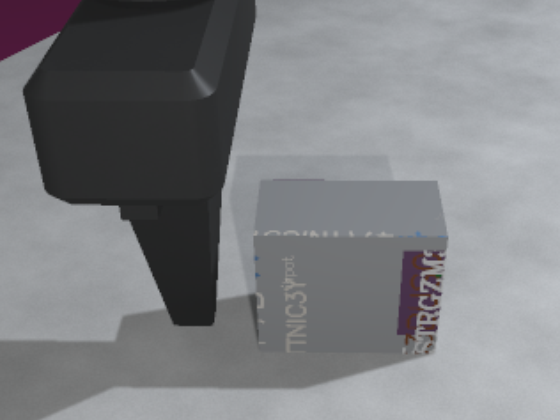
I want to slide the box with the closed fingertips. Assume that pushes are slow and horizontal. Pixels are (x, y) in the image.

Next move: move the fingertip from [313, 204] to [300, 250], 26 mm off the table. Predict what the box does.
It slides, and turns counterclockwise by about 25° (seen from above).
